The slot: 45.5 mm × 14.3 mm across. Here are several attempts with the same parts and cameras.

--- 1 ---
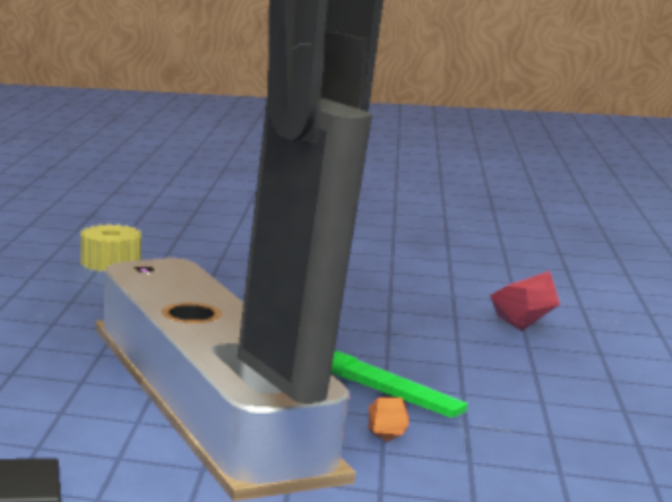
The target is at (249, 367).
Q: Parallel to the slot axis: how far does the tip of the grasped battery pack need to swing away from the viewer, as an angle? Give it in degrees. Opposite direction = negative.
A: 1
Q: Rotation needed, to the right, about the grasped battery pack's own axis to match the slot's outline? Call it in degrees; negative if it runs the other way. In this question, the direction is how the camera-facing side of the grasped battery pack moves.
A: -6
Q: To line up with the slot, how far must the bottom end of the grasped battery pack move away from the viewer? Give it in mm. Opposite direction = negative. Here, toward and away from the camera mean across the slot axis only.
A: 25.3
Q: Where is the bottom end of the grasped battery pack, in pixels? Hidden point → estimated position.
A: (280, 376)
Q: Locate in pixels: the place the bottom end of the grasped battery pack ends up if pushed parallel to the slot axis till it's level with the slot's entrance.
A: (278, 399)

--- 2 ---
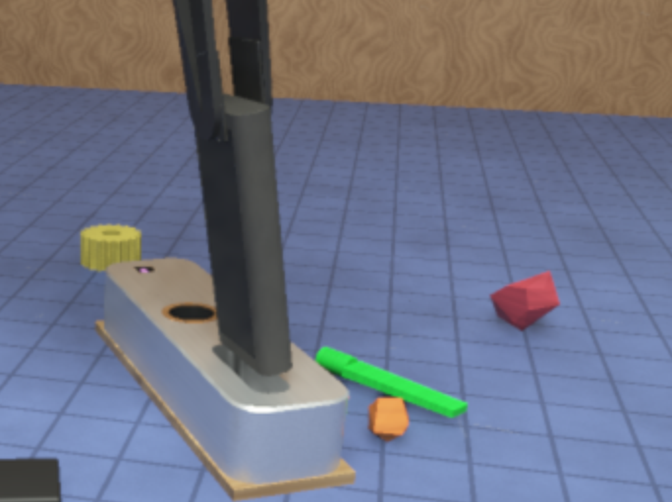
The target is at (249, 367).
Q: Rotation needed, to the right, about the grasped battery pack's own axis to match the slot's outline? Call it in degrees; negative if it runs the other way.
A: 0
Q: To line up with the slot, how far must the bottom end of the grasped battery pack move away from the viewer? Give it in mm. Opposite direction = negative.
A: -3.2
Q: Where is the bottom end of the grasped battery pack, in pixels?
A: (254, 353)
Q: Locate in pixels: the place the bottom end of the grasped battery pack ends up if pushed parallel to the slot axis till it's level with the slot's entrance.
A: (253, 363)

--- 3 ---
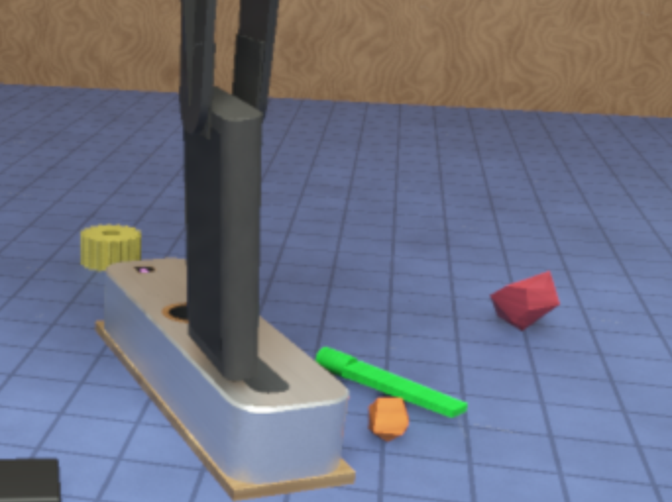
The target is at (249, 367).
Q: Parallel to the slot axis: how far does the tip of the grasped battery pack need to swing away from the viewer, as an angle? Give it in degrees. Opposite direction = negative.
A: -5
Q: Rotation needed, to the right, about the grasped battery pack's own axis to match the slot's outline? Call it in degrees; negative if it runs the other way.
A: 1
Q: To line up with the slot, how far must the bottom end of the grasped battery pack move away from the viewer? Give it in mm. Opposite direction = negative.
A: 2.0
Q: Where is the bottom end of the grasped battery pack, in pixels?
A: (221, 353)
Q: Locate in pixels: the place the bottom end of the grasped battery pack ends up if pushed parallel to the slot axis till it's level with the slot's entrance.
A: (220, 367)

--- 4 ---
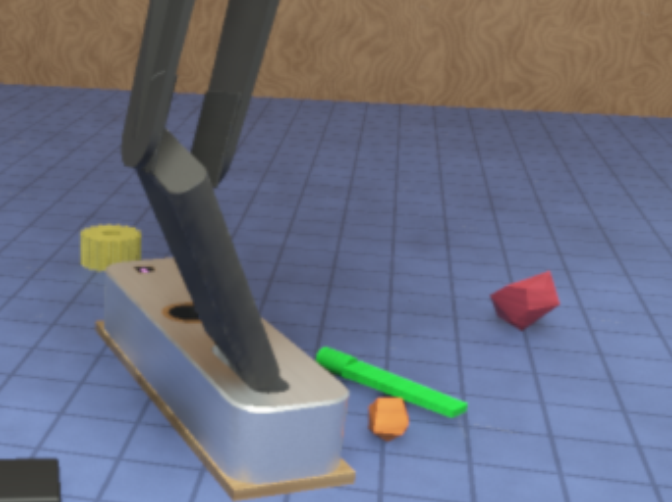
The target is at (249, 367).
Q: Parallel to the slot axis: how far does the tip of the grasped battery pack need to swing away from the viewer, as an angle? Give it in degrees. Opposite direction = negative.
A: -26
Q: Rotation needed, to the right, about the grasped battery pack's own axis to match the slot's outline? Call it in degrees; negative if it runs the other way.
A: -2
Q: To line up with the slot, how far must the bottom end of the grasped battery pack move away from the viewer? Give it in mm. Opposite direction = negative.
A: 0.7
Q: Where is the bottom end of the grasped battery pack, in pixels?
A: (240, 349)
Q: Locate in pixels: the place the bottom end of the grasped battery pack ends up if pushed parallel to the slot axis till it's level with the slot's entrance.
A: (239, 367)

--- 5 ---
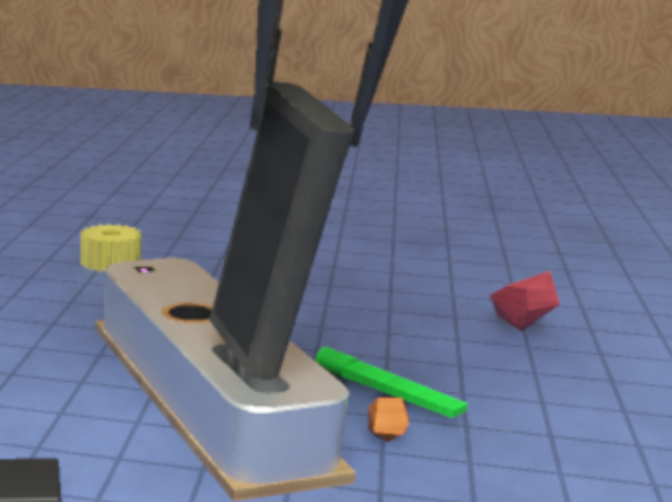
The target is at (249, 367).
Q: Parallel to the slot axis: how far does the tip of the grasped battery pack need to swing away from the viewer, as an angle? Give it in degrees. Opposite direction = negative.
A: -6
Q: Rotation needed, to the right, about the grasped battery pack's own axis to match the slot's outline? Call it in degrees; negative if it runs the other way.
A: -1
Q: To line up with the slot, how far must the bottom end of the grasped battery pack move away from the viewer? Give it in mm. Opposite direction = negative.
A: -5.3
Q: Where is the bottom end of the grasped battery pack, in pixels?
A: (242, 346)
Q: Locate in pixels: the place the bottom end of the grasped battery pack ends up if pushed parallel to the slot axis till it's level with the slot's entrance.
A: (241, 360)
